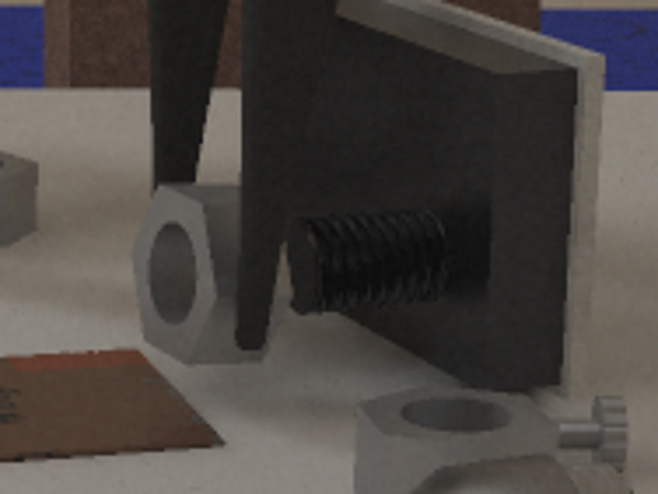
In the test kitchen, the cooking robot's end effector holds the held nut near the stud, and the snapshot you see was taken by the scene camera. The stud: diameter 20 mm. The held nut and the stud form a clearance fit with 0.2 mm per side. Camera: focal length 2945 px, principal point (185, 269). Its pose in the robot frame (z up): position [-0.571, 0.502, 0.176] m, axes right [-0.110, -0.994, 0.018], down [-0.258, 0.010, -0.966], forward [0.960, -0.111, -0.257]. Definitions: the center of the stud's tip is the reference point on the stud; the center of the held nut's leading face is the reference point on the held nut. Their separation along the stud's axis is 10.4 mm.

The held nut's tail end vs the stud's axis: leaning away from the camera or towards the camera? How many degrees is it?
towards, 4°
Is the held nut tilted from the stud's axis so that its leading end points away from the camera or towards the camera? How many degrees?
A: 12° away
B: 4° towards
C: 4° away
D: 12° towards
C
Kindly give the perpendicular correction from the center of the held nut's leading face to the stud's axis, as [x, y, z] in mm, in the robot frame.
[-0.2, -0.1, 0.0]
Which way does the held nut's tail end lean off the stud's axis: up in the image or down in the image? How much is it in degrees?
up, 4°
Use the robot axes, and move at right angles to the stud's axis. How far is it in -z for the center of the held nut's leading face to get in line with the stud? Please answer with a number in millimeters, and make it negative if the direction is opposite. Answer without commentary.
0
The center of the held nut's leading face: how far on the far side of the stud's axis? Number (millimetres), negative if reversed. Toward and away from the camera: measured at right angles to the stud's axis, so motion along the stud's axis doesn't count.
0
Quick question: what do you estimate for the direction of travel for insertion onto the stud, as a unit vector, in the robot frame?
[0.31, -0.95, 0.00]
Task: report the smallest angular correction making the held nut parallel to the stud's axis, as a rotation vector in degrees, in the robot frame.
[-5, -2, -3]
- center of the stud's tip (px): (296, 267)
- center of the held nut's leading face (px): (248, 272)
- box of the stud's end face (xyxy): [276, 222, 316, 312]
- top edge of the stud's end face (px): (291, 222)
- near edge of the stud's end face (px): (316, 265)
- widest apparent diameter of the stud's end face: 90 px
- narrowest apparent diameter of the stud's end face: 39 px
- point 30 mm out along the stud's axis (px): (158, 281)
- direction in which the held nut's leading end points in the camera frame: [0.88, -0.02, 0.47]
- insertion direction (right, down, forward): [0.91, -0.09, 0.40]
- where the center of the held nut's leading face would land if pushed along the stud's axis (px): (295, 267)
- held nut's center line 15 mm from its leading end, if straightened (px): (179, 279)
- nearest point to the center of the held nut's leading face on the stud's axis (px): (248, 272)
